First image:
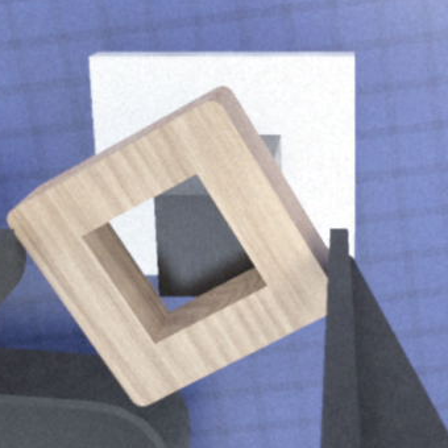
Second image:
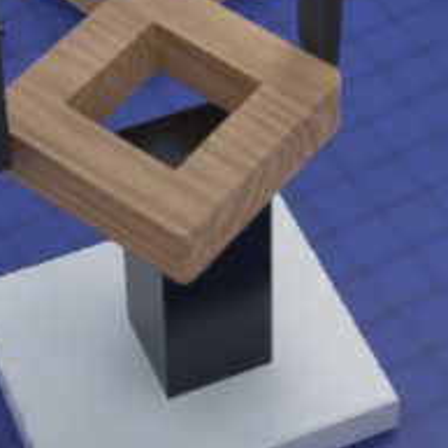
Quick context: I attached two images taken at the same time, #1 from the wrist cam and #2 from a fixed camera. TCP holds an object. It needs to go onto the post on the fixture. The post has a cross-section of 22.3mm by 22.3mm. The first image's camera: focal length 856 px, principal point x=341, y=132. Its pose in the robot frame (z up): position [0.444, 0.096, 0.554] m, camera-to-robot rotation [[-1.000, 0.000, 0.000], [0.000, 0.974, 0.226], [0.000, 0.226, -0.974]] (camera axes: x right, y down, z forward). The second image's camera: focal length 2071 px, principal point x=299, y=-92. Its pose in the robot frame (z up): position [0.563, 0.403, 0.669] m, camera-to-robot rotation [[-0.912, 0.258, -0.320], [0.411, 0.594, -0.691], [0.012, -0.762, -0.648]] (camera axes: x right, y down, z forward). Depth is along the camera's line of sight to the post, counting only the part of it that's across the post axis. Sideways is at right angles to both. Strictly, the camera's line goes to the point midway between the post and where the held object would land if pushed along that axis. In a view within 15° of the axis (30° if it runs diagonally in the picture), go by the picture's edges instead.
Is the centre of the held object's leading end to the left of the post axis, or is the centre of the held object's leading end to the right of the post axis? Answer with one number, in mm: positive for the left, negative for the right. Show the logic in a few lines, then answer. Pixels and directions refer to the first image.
Leading end at x=188, y=234, post at x=210, y=246
Gap along the axis ≈ 1.6 mm
Pushed straight on, it lands at x=190, y=231
Its miss has a component of 24.3 px to the left
Scale that way ≈ 4.88 px/mm
Offset = 24.3 / 4.88 = 5.0 mm
=> 5.0
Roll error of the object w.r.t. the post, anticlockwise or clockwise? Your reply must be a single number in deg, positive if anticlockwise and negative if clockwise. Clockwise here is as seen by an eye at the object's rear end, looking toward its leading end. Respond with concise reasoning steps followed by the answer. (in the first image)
Across its leading end, its midline runs from x=126, y=137 to x=248, y=325
Matched to the post, that would run from x=183, y=122 to x=194, y=337
So it's rolled about 29° anticlockwise
=> 29
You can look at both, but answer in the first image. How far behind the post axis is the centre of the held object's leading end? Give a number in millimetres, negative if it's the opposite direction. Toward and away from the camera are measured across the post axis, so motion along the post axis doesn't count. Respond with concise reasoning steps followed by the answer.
The first image: leading end at x=188, y=234, post at x=210, y=246
The second image: leading end at x=166, y=142, post at x=193, y=154
Let g be the gap along the axis, d the offset away from the first image's camera, and s the offset to the right in the first image
s ≈ -5.0 mm
In the first image it looks -0.7 mm out along the axis: 0.38 g + 0.92 d + 0.03 s = -0.7
In the second image it looks 2.2 mm out along the axis: 0.68 g - 0.73 d - 0.06 s = 2.2
Solving: g = 1.5 mm, d = -1.2 mm
=> -1.2
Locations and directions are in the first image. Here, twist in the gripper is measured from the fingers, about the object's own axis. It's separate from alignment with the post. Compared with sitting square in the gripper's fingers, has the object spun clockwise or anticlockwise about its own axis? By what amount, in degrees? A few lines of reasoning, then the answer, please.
Across its leading end, its midline runs from x=126, y=137 to x=248, y=325
Square in the fingers, that would run from x=183, y=122 to x=194, y=337
So it's rolled about 29° anticlockwise
=> Anticlockwise, 29 degrees
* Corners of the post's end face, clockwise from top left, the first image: x=153, y=194, x=263, y=194, x=265, y=296, x=158, y=296
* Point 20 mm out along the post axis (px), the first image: x=193, y=285
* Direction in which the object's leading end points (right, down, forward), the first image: [0.02, -0.27, 0.96]
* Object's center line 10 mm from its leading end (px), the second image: x=164, y=106
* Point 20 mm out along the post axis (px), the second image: x=191, y=76
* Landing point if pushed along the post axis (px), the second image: x=166, y=148
